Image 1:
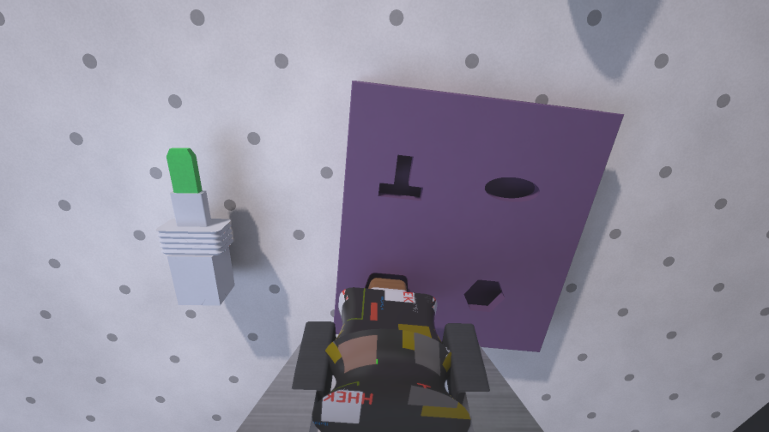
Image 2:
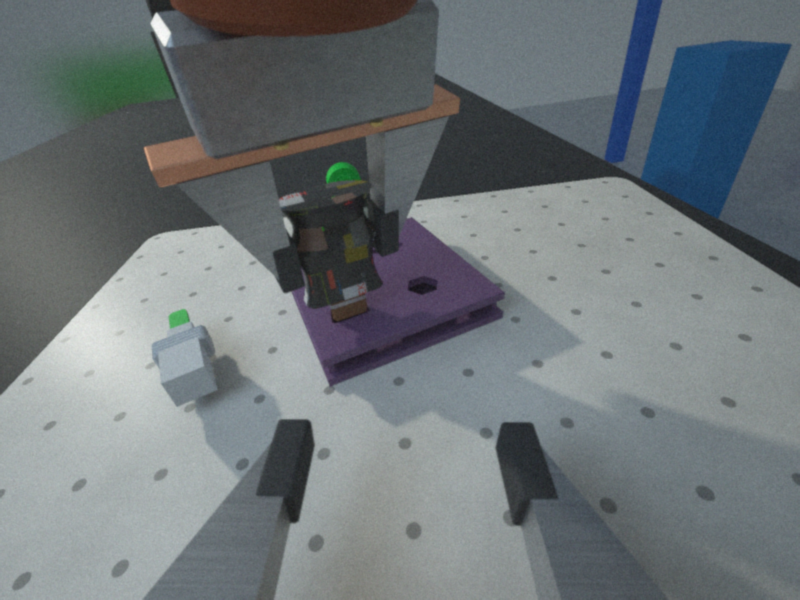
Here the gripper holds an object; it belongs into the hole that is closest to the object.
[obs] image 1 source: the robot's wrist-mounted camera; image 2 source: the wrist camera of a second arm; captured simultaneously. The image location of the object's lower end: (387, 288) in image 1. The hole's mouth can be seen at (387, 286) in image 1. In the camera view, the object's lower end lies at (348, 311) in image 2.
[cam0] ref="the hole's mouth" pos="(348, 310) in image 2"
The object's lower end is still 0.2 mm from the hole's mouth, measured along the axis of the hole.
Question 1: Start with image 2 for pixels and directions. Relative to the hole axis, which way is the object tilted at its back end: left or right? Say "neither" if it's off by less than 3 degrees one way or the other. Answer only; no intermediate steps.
neither

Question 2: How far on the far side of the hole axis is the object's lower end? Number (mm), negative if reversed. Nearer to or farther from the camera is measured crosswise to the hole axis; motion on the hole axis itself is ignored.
-0.6
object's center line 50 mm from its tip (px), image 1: (390, 381)
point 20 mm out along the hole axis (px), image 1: (388, 316)
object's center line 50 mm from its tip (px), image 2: (329, 222)
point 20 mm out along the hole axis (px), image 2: (341, 278)
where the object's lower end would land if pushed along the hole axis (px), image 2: (348, 311)
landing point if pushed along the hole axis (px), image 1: (387, 288)
